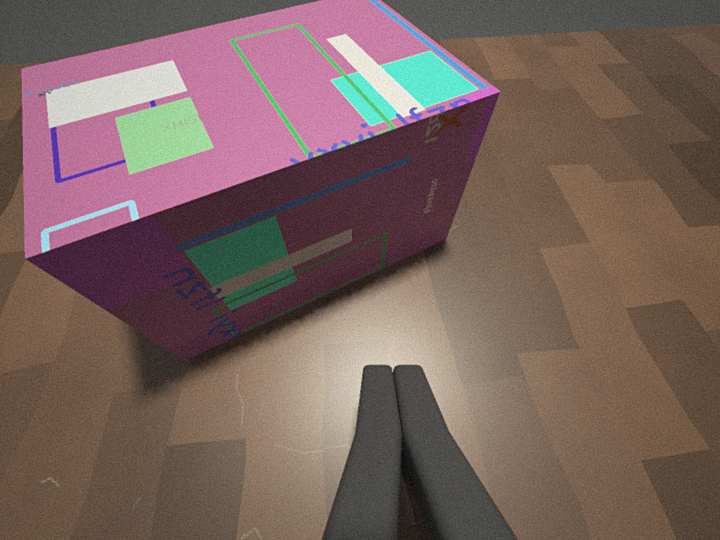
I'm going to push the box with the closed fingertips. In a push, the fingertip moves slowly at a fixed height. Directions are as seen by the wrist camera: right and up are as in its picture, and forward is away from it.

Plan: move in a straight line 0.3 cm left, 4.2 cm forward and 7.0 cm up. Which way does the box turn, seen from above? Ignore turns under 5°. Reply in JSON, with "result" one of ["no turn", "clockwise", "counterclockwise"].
{"result": "counterclockwise"}

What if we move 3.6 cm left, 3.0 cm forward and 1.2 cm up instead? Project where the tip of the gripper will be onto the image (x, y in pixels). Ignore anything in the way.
(295, 331)

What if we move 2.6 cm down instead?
(392, 467)
